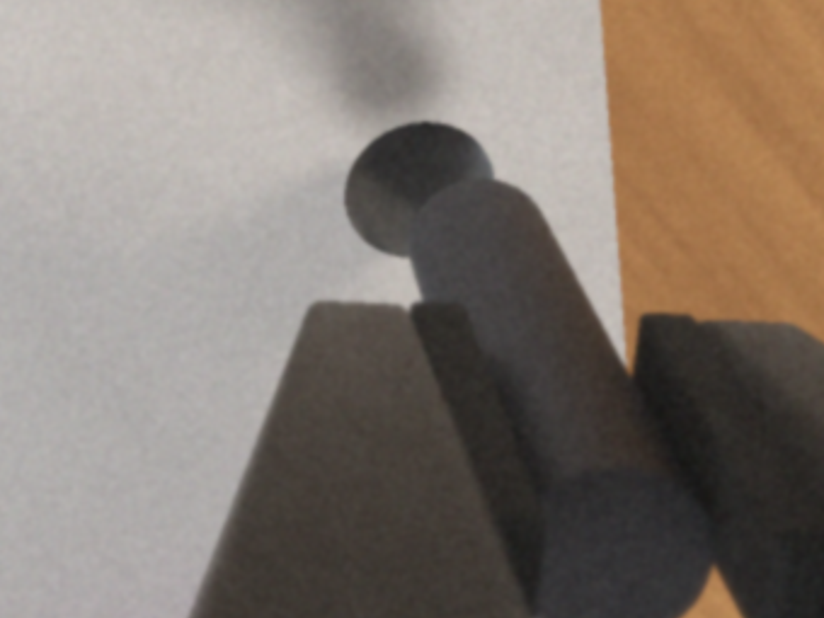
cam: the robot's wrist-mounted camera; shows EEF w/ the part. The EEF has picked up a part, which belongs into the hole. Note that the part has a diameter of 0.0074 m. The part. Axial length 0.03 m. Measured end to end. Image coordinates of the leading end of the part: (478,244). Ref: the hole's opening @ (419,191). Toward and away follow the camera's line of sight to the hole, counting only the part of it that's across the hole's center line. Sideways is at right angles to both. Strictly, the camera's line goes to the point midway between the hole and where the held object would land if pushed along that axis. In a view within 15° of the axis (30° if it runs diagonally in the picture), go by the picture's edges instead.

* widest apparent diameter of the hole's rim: 153 px
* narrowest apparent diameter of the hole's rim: 133 px
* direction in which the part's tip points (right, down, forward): [0.03, -0.29, 0.96]
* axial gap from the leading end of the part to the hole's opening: 11.1 mm
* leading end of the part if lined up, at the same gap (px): (465,284)
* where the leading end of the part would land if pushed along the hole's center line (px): (430,154)
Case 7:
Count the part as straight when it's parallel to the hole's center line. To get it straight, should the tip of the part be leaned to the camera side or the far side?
Lean it 7.8° to the camera side.
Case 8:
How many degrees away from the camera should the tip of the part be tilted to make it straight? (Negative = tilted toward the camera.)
-7.8°
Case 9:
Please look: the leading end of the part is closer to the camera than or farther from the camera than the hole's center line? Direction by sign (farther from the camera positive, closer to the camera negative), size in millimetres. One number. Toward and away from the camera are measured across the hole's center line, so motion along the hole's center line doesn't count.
-1.9
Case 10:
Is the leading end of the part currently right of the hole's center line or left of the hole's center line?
right
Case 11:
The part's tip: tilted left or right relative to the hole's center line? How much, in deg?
right, 2.2 deg
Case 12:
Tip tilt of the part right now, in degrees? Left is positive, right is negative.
-2.2°
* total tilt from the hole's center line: 8.1 deg
